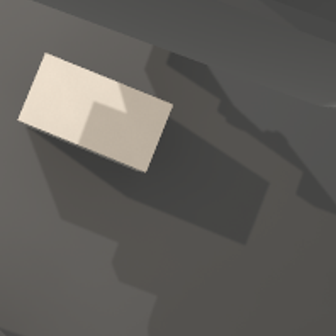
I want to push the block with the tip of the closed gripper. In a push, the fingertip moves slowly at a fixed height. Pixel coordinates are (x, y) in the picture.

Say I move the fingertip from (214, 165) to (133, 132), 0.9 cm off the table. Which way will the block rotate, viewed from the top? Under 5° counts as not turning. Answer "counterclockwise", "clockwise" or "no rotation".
no rotation
